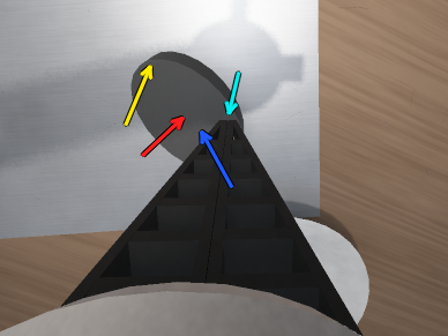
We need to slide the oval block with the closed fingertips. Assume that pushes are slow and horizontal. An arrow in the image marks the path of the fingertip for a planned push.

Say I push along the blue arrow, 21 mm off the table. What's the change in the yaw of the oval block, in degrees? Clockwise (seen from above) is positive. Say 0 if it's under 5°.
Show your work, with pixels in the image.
The push goes from (231, 186) to (201, 132).
In the image, it goes mostly up.
The center of mass is at (192, 110). Projected to the push's height, it's at (190, 114).
The push's line passes through the center of mass.
Pushing up, through the center of mass, slides it with almost no turn.
Answer: 0
